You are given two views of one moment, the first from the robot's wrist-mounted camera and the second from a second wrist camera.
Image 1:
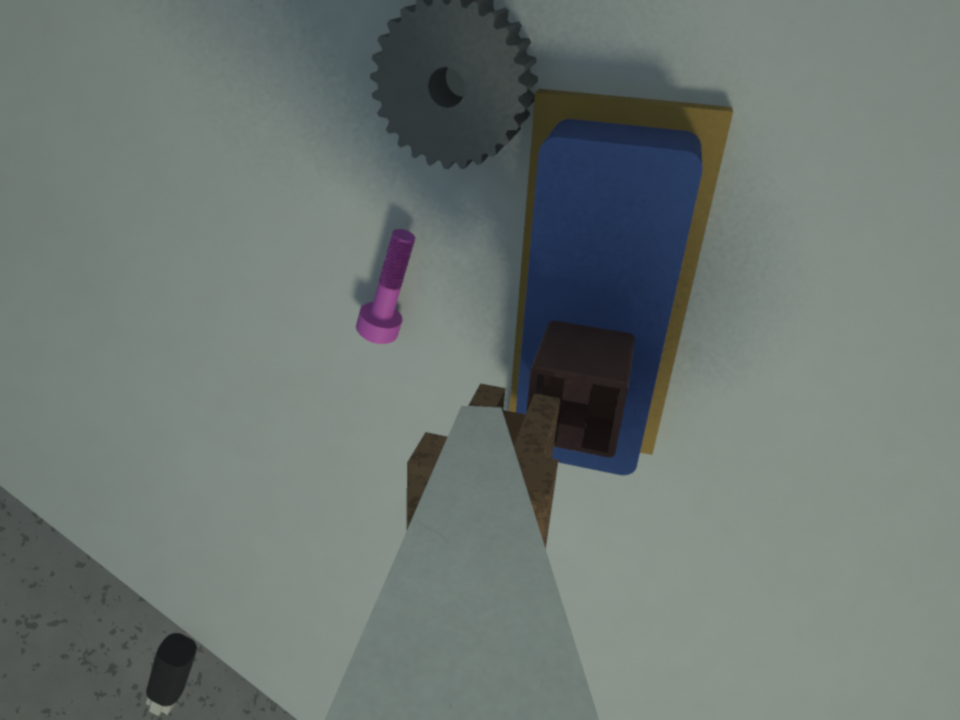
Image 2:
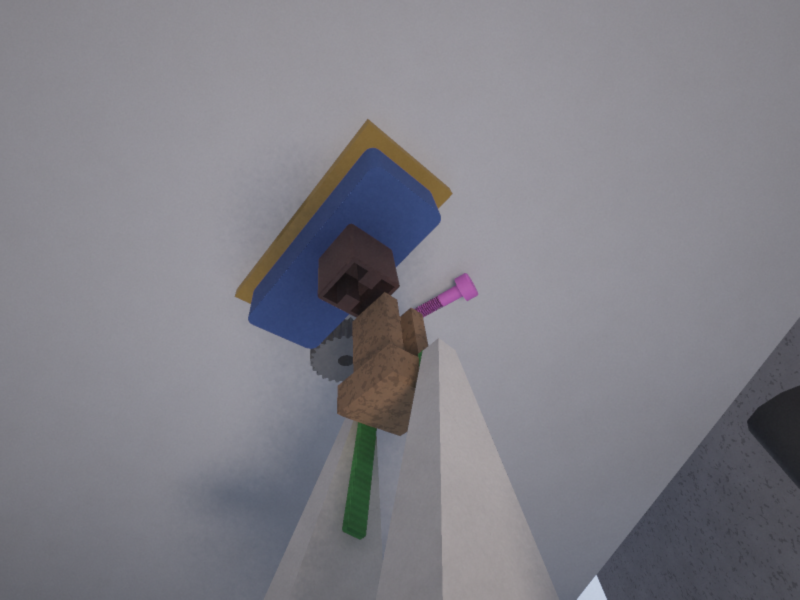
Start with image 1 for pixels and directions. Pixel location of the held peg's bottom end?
(516, 424)

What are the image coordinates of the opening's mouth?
(573, 414)

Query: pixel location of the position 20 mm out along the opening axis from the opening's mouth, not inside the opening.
(556, 480)

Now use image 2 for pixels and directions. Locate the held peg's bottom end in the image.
(387, 317)

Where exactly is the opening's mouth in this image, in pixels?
(359, 291)

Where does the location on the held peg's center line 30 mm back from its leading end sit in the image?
(396, 401)

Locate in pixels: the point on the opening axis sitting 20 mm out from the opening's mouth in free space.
(363, 338)

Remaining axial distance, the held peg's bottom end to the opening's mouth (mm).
6 mm

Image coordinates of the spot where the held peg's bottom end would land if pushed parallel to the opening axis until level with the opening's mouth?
(385, 304)

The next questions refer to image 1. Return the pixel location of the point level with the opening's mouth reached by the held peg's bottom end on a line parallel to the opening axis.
(522, 406)

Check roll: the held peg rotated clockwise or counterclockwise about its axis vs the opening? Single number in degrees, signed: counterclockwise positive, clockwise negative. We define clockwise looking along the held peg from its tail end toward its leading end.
0

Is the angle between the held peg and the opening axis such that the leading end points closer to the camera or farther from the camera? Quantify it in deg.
Farther, 4°

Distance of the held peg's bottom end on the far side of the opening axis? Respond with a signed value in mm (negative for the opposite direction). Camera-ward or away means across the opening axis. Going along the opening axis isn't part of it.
2

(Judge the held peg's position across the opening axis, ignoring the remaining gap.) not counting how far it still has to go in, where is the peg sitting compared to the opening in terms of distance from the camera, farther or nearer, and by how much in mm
farther, 2 mm
